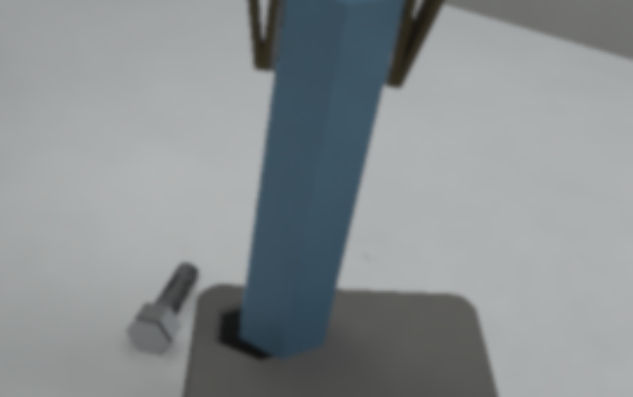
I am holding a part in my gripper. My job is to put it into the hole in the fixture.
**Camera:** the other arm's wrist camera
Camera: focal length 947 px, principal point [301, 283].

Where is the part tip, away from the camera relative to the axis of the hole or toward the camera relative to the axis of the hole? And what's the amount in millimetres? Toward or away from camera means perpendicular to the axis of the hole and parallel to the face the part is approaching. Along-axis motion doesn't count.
Toward, 0.9 mm
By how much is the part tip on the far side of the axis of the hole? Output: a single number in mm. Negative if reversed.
-0.9
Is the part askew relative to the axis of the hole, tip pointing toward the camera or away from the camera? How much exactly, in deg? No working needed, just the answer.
Away, 9.2 degrees
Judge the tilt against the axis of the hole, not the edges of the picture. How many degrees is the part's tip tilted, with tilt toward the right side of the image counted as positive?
-4.9°
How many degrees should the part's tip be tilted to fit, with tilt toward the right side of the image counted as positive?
4.9°
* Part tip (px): [282, 323]
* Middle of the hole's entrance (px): [262, 326]
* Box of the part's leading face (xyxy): [240, 291, 323, 357]
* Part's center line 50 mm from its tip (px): [314, 147]
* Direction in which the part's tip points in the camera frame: [-0.14, 0.71, 0.69]
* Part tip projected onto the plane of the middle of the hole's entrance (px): [282, 330]
